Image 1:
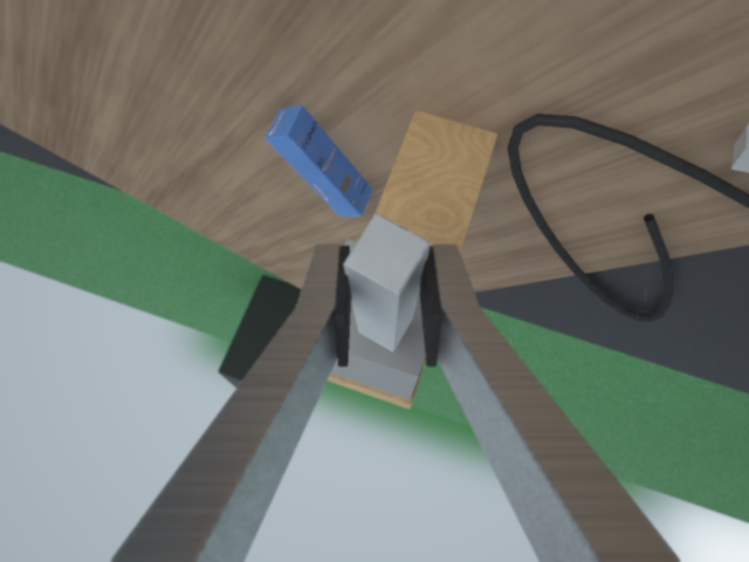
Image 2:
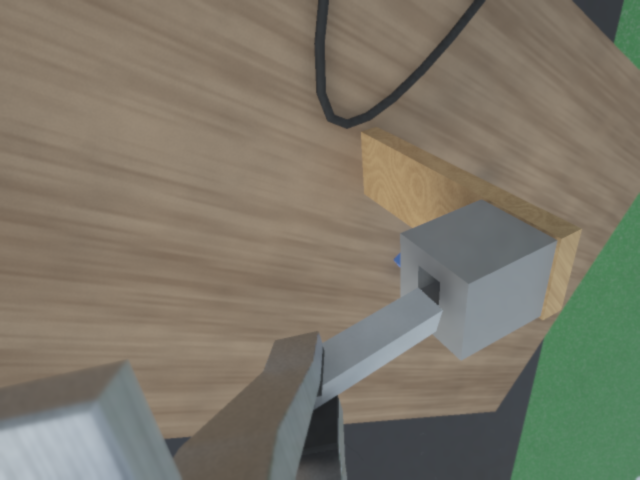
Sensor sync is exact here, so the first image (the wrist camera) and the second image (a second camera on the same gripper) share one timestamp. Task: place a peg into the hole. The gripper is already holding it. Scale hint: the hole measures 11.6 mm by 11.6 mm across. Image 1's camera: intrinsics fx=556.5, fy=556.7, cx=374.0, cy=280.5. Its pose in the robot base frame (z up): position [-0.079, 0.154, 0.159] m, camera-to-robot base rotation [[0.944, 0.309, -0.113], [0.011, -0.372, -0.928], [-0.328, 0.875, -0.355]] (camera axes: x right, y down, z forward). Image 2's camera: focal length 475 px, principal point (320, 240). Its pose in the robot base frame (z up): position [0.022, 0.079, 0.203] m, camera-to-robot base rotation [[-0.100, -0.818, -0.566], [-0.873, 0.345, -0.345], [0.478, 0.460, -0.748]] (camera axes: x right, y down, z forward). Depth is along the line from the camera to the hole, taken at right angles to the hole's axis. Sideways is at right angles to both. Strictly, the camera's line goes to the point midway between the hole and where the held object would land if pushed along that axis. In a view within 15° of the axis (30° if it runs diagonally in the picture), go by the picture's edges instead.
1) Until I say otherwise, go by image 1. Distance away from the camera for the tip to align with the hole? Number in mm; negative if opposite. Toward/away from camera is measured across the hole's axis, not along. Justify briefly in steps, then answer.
Image 1: tip at (385, 325), hole at (393, 305)
Image 2: tip at (427, 308), hole at (428, 286)
Let g be the gap along the axis, d the offset away from image 1's camera, and s the offset to the right in image 1
s ≈ -1.5 mm
In image 1 it looks -6.0 mm out along the axis: 0.33 g + 0.94 d + 0.01 s = -6.0
In image 2 it looks 3.6 mm out along the axis: 0.87 g + 0.4 d - 0.29 s = 3.6
Solving: g = 7.8 mm, d = -9.1 mm
Final answer: +9.1
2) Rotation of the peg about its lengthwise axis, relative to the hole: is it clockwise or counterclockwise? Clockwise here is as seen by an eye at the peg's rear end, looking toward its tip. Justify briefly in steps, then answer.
Across its tip, its midline runs from (368, 316) to (403, 335)
Matched to the hole, that would run from (367, 319) to (404, 332)
So it's rolled about 11° clockwise
Final answer: clockwise
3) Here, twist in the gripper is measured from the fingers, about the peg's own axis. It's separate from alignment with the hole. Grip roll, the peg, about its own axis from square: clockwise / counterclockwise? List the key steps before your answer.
Across its tip, its midline runs from (368, 316) to (403, 335)
Square in the fingers, that would run from (366, 325) to (405, 325)
So it's rolled about 30° clockwise
Final answer: clockwise
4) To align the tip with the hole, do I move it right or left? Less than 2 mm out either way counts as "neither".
neither
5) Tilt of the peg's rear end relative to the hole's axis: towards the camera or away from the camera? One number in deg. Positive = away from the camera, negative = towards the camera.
-6
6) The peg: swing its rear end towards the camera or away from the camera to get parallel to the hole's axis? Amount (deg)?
6 deg away
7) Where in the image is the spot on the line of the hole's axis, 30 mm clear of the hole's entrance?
(398, 266)
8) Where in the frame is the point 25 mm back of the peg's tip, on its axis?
(386, 304)
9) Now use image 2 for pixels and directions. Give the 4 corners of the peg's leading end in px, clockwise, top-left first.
(418, 287), (443, 309), (436, 330), (413, 308)
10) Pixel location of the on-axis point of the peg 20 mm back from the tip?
(381, 337)
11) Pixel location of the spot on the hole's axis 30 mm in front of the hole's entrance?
(356, 320)
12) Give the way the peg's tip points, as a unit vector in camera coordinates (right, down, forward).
[0.82, -0.38, 0.42]
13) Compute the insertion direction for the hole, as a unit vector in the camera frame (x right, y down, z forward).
[0.87, -0.35, 0.35]
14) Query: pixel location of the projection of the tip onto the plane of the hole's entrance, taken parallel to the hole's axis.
(446, 299)
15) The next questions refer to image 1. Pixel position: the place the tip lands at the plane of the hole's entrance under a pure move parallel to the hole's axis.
(385, 333)
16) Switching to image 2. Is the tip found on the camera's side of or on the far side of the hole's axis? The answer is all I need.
camera's side
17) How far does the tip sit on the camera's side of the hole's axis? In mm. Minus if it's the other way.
+6.3
